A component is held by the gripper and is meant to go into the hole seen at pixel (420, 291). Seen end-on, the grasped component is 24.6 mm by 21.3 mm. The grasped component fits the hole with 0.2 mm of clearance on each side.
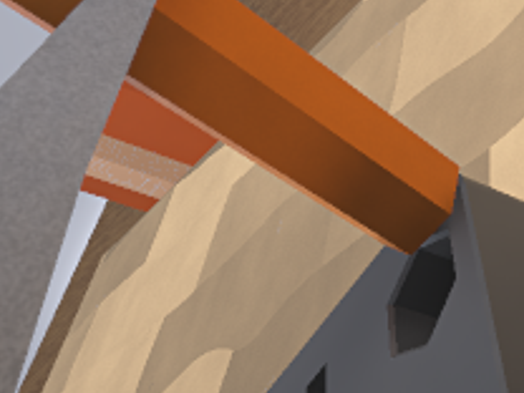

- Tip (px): (421, 204)
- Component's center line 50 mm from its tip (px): (253, 89)
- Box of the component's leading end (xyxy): [384, 160, 458, 254]
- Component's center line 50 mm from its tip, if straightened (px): (219, 126)
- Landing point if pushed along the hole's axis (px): (431, 208)
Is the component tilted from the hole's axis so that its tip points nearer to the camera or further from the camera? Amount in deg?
Further, 8 deg
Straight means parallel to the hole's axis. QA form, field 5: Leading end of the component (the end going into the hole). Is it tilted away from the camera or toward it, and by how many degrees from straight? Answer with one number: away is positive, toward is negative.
8°
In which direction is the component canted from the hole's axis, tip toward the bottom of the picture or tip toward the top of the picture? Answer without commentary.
Down
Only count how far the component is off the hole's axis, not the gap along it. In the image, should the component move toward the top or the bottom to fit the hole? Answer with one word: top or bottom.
bottom
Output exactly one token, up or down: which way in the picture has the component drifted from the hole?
up
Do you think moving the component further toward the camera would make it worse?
No
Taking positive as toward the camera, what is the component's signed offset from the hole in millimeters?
-9 mm
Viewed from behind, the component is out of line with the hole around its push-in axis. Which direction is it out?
Clockwise
